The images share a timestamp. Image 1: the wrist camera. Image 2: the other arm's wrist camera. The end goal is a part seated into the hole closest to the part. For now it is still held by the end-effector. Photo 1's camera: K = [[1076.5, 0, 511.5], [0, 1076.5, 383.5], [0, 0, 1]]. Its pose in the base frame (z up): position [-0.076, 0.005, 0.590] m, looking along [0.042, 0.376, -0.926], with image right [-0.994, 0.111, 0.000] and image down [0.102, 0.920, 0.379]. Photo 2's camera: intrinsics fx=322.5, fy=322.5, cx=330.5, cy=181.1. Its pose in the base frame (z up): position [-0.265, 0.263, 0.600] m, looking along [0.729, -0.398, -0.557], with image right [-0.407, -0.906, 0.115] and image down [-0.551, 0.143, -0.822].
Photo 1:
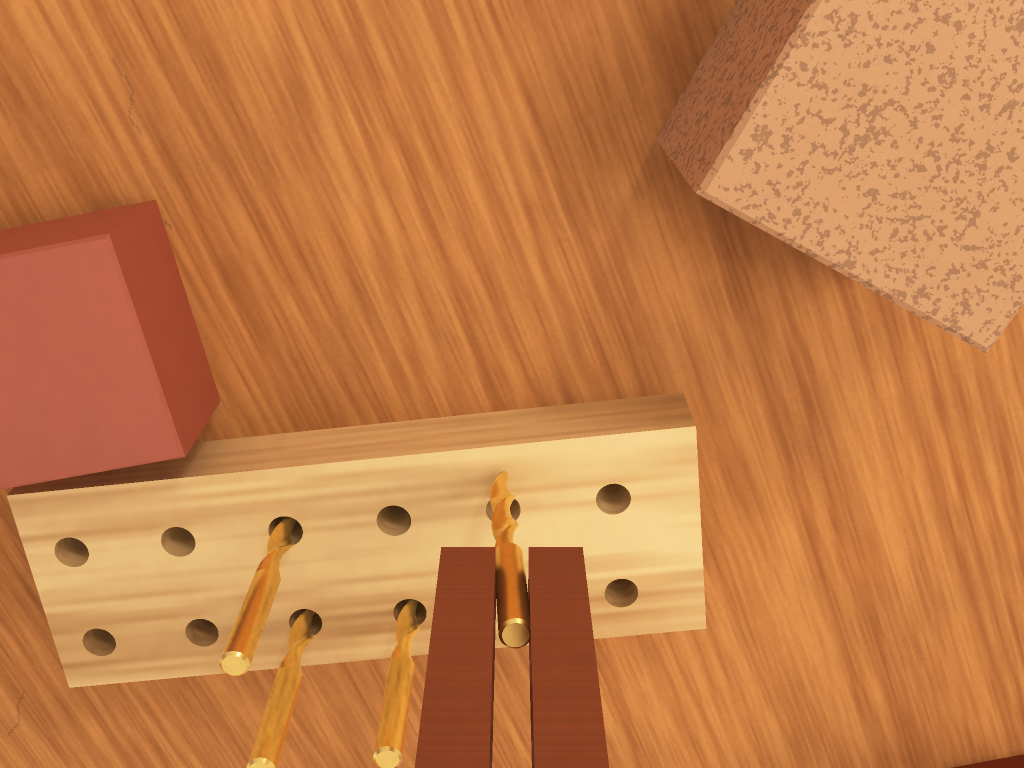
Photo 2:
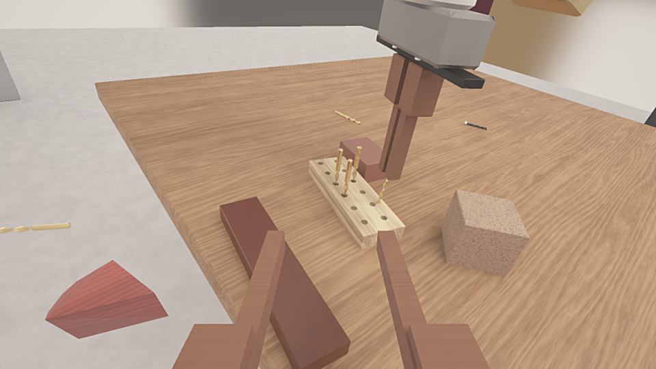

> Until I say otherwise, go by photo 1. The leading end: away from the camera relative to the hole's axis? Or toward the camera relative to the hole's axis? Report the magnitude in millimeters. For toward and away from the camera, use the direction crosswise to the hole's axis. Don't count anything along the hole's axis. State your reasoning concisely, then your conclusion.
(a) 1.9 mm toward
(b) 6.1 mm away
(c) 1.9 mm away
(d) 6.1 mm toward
Photo 1: leading end at (501, 482), hole at (503, 510)
Photo 2: leading end at (378, 203), hole at (372, 204)
Let g be the gap along the axis, d the offset away from photo 1's camera, and s the offset to the right in photo 1
s ≈ -0.4 mm
In photo 1 it looks -5.2 mm out along the axis: 0.48 g + 0.88 d = -5.2
In photo 2 it looks 2.4 mm out along the axis: 0.8 g - 0.31 d - 0.51 s = 2.4
Solving: g = 0.4 mm, d = -6.1 mm
Answer: d

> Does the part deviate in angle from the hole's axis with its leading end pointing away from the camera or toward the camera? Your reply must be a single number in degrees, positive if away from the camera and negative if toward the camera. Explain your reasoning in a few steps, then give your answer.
Leading end at (501, 482)
50 mm back along its center line: (514, 617)
If it were straight, that would be at (498, 643)
The difference has a component of 25.3 px toward the camera
At about 5.86 px/mm, that's 25.3 / 5.86 = 4.3 mm
Its back end leans asin(4.3 / 50) = 5° that way, so its leading end points away from the camera
Answer: 5

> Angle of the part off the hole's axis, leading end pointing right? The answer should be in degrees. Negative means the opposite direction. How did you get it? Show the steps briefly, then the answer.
Leading end at (501, 482)
50 mm back along its center line: (514, 617)
If it were straight, that would be at (498, 643)
The difference has a component of 15.3 px right
At about 6.99 px/mm, that's 15.3 / 6.99 = 2.2 mm
Its back end leans asin(2.2 / 50) = 3° that way, so its leading end points left
Answer: -3
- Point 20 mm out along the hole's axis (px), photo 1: (502, 566)
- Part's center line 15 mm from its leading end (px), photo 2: (382, 191)
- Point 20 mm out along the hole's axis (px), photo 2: (376, 187)
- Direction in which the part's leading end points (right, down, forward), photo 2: [-0.21, 0.80, 0.56]
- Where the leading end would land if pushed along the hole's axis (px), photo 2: (378, 203)
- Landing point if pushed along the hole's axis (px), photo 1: (501, 481)

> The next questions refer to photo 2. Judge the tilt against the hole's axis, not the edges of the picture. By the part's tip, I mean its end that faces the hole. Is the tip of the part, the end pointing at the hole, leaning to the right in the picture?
No
